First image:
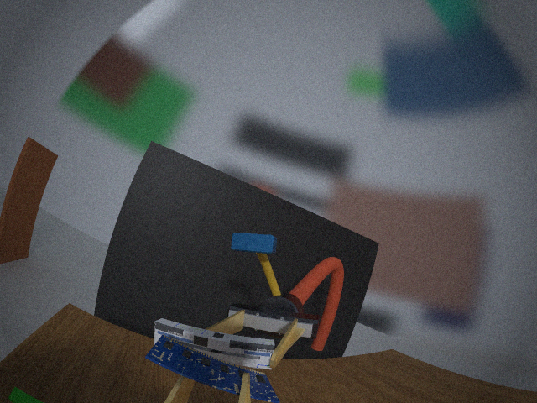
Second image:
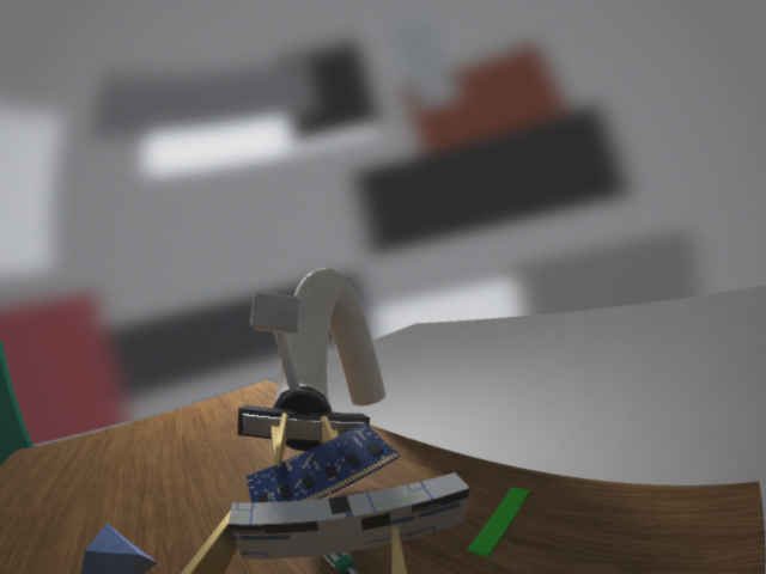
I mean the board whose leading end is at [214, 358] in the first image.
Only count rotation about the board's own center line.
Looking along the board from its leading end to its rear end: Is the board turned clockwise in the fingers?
no
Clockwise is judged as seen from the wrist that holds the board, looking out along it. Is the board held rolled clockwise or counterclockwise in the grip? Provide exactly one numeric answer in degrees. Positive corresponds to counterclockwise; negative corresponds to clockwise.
-25
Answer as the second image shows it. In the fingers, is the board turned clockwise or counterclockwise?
counterclockwise
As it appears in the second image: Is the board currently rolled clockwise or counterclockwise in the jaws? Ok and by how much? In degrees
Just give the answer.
25° counterclockwise
